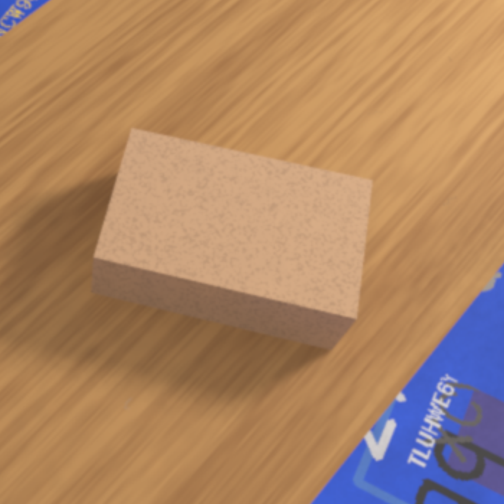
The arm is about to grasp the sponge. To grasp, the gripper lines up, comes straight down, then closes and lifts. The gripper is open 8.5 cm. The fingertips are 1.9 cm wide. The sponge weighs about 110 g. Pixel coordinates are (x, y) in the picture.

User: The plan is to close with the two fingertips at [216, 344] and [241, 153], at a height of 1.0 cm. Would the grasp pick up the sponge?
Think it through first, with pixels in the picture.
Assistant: Way in: clear.
The fingers overlap it by 1.6 cm from their tips.
Width at the pads: 5.9 cm
Once gripped, the pads press on it head-on.
Weight: about 110 g
Center of mass: [229, 237], 0.1 cm horizontally from the middle of where it's gripped
The pads can hold that.
Answer: Yes
